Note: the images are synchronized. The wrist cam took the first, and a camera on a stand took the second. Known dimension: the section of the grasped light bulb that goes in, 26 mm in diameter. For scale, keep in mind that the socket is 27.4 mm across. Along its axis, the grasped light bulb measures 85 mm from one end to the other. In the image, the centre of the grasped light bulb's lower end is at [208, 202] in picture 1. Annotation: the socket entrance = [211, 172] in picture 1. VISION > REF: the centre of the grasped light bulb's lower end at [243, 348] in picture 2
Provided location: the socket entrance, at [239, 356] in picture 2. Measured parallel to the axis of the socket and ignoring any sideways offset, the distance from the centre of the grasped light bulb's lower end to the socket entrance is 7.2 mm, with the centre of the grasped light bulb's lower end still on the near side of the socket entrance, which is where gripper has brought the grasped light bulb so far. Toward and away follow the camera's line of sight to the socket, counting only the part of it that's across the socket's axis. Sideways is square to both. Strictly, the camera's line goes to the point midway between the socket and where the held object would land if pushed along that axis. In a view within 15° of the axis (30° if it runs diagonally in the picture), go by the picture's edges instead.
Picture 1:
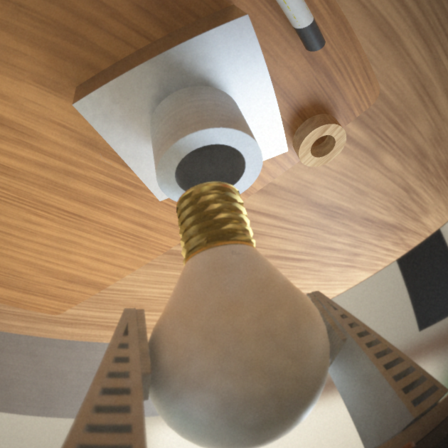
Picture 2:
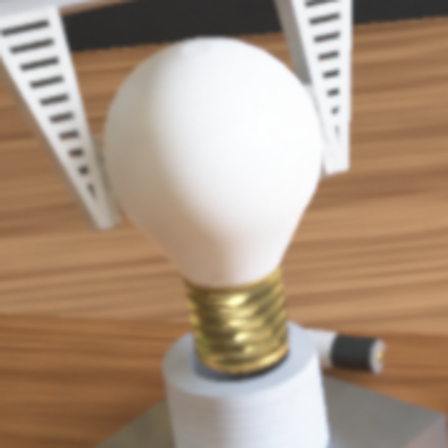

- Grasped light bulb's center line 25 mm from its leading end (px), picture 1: [221, 261]
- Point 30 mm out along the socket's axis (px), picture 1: [229, 241]
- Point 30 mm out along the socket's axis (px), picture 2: [223, 257]
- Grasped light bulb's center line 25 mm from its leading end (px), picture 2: [230, 265]
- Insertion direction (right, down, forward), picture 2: [0.07, 0.83, 0.55]
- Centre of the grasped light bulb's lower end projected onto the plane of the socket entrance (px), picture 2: [246, 372]
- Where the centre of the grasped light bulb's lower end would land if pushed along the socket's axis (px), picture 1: [204, 188]

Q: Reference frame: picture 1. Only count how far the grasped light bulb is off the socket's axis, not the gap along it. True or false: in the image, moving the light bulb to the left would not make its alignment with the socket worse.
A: False

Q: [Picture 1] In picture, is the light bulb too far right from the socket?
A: No

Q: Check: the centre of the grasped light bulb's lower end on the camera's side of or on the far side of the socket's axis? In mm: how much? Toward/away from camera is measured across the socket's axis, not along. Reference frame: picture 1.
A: Far side, 8 mm

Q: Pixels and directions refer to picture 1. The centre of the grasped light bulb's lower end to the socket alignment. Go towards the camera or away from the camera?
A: Towards
